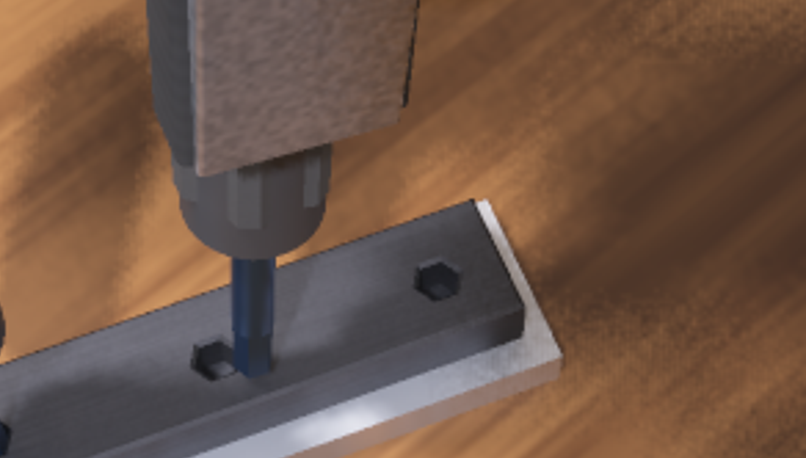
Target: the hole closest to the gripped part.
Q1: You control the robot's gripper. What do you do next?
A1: Swing the gripped part's top 5 degrees to the left and 3 degrees toward the viewer, pivoting on its bottom. Move the gripped part 5 mm to the left and 4 mm away from the viewer. Then guide it straight in.
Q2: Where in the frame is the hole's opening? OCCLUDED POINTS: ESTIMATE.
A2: (215, 357)
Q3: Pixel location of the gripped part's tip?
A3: (252, 362)
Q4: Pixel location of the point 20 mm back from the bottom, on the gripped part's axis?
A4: (252, 274)
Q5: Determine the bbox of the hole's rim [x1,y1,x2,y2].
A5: [194, 338, 236, 377]
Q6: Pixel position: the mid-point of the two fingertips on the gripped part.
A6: (236, 7)
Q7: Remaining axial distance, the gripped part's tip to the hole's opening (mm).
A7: 3 mm
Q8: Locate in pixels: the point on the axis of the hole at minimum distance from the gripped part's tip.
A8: (212, 345)
